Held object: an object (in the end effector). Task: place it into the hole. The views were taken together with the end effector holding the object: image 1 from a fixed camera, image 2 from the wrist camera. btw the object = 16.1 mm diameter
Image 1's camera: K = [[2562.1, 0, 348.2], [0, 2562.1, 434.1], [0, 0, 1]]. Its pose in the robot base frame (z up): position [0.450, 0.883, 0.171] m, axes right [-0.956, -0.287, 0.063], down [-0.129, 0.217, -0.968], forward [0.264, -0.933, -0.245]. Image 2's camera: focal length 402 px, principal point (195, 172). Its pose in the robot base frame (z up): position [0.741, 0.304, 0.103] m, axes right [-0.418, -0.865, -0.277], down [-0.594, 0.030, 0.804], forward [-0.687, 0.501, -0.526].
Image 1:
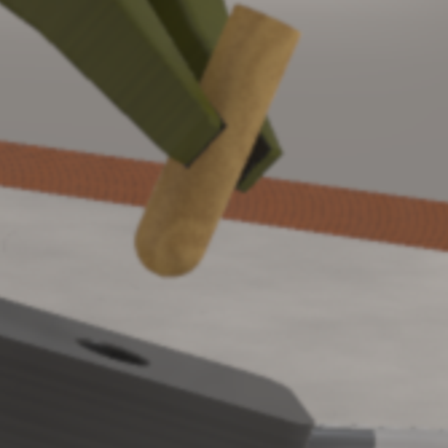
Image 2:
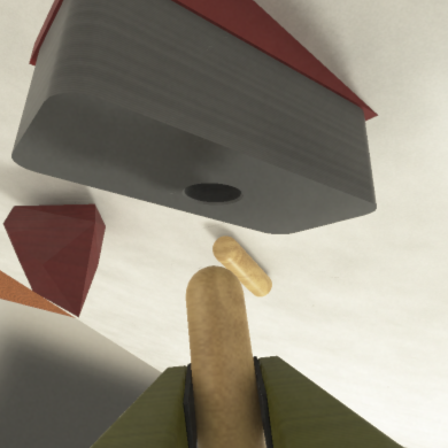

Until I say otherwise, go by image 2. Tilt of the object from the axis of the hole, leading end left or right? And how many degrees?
Left, 9°
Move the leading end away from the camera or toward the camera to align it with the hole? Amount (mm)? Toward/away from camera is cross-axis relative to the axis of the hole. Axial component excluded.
Toward, 4.6 mm
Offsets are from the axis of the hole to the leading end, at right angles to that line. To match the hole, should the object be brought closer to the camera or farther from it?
Closer
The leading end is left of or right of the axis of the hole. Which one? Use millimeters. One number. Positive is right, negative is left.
0.5
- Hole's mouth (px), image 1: (113, 351)
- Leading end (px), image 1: (156, 274)
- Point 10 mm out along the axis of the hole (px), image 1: (126, 310)
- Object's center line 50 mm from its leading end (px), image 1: (247, 66)
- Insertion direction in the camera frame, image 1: [-0.33, 0.93, 0.18]
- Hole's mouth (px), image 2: (212, 194)
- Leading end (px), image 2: (211, 266)
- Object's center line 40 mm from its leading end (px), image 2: (230, 432)
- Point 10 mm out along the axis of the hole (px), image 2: (211, 227)
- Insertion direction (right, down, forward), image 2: [0.05, -0.91, 0.41]
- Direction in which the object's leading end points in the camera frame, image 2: [-0.10, -0.90, 0.42]
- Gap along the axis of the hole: 20.1 mm
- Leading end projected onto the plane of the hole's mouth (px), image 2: (213, 200)
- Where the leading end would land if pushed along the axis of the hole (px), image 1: (127, 359)
